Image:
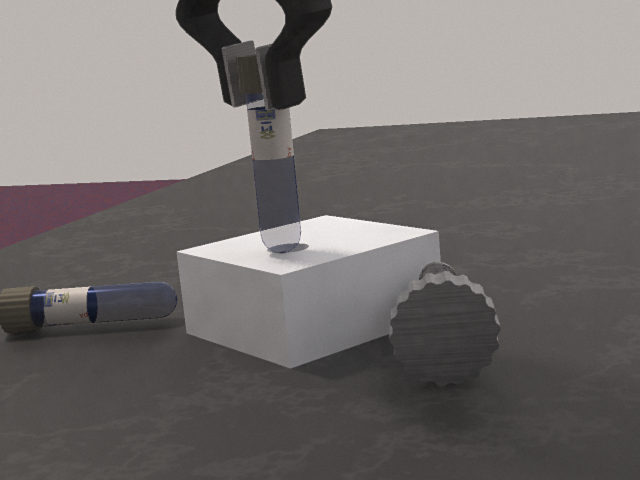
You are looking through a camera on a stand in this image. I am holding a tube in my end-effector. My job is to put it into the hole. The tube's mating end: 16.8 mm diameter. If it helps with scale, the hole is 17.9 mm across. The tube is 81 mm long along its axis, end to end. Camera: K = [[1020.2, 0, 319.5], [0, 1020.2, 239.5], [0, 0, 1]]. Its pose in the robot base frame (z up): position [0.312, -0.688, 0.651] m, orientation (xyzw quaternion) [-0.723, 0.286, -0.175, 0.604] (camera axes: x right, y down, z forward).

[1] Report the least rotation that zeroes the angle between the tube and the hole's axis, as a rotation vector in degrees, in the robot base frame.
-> [0, 0, 0]
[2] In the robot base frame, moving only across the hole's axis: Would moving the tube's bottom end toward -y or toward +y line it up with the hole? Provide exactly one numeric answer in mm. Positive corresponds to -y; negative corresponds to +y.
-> -5
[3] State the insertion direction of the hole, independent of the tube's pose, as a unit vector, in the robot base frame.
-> [0.00, 0.00, -1.00]
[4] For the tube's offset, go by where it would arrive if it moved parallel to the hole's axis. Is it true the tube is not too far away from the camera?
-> Yes
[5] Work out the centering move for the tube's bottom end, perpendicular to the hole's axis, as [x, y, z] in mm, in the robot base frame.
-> [6.7, 5.2, 0.0]
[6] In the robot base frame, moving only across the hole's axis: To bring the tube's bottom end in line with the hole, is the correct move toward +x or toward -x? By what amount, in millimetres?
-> +x, 7 mm
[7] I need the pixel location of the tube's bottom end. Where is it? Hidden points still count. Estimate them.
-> (282, 252)
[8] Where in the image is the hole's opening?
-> (288, 248)
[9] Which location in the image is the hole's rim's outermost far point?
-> (287, 243)
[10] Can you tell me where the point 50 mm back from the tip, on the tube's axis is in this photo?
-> (270, 131)
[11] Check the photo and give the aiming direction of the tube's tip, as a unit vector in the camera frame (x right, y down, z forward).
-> [0.09, 0.97, 0.21]
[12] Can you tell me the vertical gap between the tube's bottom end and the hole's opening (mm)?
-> 0 mm
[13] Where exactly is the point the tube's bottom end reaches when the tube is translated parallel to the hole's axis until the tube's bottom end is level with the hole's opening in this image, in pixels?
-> (282, 252)
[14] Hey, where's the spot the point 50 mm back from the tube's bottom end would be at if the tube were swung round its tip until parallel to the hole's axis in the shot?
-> (270, 131)
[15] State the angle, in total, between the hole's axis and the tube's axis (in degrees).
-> 0°
